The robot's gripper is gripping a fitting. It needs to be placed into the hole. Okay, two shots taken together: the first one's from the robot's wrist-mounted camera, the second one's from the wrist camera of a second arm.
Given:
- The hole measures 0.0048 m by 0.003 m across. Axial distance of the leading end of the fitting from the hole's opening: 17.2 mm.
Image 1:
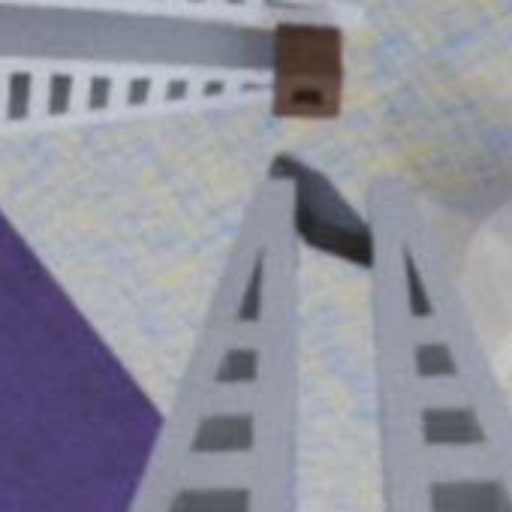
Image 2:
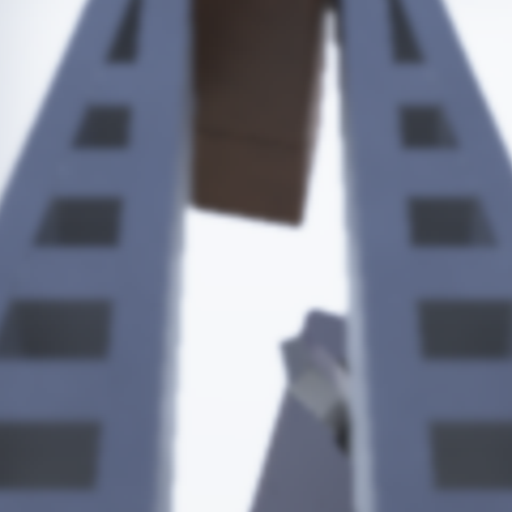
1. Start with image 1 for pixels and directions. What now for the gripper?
Tilt the fitting's back end 9° left and 34° to the far side, pivoting on its tip. Twist it 22° counterclockwise, as seen from its back end. Shift the fitting 2 mm right and 4 mm to the far side. Then slide it straight in.

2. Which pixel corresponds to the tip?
x=288, y=162

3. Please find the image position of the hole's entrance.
x=306, y=97

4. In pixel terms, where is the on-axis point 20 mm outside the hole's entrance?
x=306, y=199

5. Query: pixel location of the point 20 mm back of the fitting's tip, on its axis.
x=313, y=199

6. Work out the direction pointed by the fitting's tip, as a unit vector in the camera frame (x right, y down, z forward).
[-0.19, -0.08, 0.98]

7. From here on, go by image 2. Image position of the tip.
x=294, y=356

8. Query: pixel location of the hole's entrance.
x=258, y=164

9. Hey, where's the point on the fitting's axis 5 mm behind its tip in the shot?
x=328, y=388

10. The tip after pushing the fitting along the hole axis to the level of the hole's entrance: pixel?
x=304, y=202

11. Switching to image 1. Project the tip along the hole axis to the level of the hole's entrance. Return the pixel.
x=290, y=76
